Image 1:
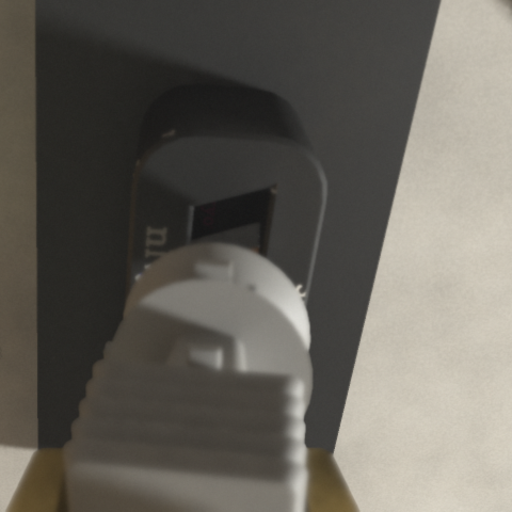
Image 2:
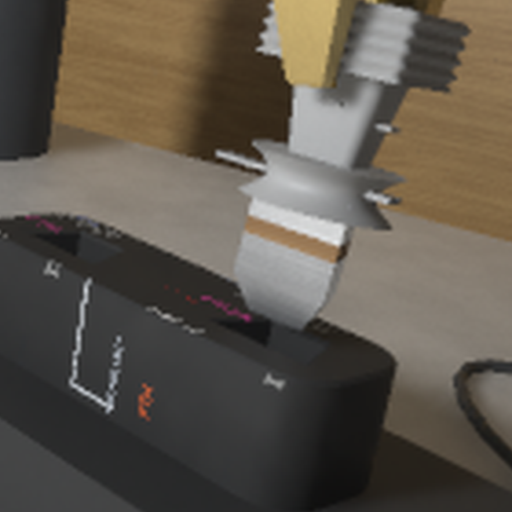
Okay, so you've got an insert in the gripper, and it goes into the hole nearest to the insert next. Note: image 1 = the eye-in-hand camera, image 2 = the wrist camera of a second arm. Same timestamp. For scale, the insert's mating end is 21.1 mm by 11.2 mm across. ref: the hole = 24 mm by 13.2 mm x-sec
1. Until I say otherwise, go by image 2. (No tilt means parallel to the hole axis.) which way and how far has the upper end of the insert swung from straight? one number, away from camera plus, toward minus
+6°
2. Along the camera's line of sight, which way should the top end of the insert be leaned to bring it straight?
Toward the camera
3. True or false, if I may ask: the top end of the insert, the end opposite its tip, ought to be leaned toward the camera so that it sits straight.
True
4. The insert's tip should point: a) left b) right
b
